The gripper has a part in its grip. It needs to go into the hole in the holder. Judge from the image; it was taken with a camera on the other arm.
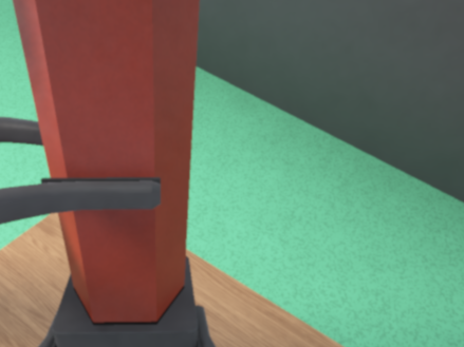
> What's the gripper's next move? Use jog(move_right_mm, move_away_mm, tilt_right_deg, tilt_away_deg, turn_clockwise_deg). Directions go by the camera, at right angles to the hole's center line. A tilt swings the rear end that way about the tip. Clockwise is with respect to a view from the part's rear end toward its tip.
jog(0.0, 0.0, 0, 0, 0)
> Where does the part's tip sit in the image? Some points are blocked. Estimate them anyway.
(129, 287)
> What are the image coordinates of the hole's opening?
(129, 287)
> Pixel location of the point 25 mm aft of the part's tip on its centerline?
(124, 230)
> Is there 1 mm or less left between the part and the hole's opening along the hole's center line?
yes
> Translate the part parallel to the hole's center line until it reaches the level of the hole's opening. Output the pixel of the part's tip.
(129, 287)
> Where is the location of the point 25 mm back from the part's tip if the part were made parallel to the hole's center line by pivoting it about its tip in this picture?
(124, 230)
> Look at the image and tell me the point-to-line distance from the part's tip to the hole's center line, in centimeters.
0.00
